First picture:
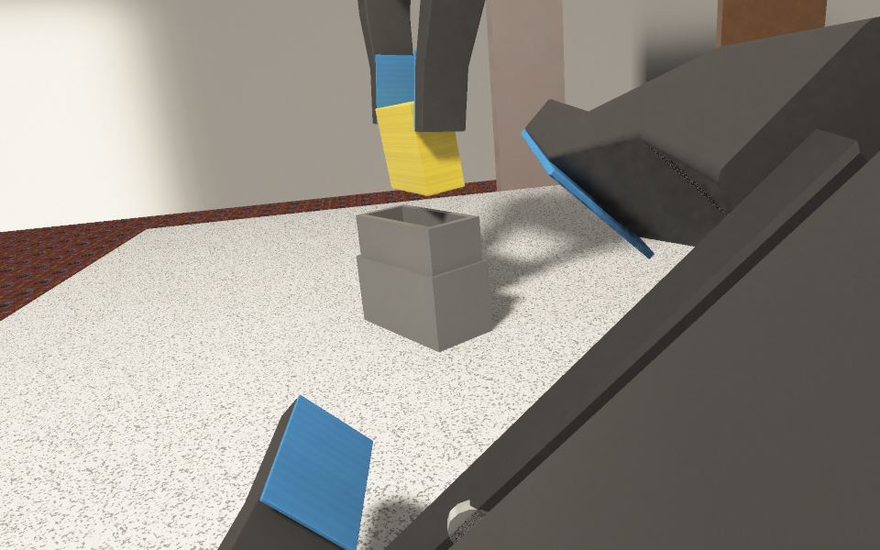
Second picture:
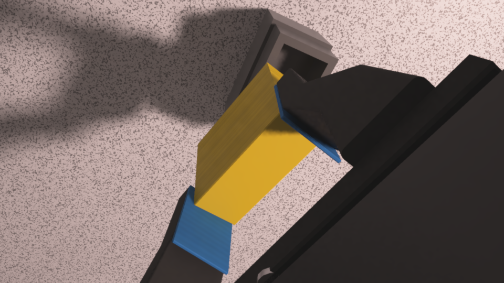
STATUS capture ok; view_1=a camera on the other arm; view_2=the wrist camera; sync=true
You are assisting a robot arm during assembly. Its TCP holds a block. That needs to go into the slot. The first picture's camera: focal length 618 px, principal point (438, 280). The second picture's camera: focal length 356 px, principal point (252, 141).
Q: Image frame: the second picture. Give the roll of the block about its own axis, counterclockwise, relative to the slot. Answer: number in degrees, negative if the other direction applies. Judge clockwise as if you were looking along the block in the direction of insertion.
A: -14.6
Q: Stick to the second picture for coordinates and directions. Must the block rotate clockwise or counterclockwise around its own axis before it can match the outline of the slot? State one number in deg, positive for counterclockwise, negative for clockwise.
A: 14.6
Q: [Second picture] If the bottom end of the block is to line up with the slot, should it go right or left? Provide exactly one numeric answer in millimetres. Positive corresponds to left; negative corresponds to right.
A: -17
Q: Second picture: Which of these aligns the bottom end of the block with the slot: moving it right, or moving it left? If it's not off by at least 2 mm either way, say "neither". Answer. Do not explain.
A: right
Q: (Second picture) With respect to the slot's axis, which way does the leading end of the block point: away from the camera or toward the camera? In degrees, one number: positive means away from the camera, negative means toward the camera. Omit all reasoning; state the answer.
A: -5.4
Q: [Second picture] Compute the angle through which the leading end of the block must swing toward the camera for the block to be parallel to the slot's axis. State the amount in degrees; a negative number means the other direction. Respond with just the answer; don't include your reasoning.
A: -5.4
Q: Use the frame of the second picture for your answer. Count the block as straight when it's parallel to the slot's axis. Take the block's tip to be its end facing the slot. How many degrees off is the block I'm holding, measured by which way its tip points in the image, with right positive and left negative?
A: -1.6°
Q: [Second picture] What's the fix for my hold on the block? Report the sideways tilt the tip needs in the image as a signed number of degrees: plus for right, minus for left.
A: 1.6°
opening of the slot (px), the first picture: (414, 215)
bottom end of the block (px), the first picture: (426, 187)
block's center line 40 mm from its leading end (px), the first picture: (411, 111)
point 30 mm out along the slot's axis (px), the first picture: (408, 156)
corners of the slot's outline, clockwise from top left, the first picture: (365, 214), (401, 206), (468, 216), (429, 226)
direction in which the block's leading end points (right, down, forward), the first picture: [0.18, 0.94, 0.30]
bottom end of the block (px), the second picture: (247, 116)
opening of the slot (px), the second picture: (280, 104)
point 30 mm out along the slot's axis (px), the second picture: (287, 130)
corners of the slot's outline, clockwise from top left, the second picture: (284, 43), (328, 63), (276, 156), (236, 142)
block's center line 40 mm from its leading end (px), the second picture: (255, 166)
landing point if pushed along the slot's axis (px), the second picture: (246, 107)
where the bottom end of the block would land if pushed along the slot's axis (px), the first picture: (428, 208)
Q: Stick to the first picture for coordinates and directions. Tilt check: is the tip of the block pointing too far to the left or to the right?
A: right
